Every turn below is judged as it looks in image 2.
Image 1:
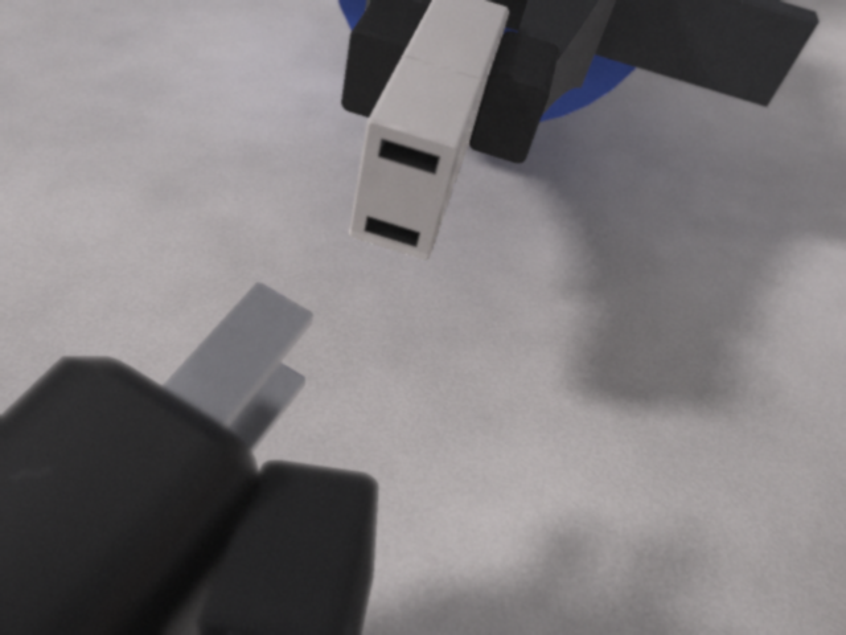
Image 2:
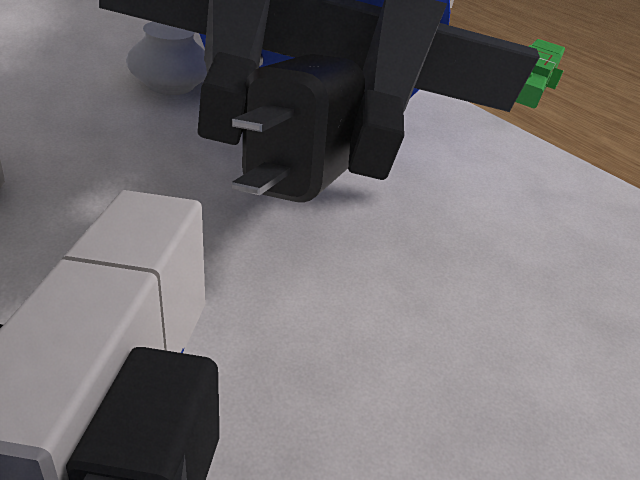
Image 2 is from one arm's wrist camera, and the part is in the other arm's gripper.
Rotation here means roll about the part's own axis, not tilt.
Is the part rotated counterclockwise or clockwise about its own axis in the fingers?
counterclockwise
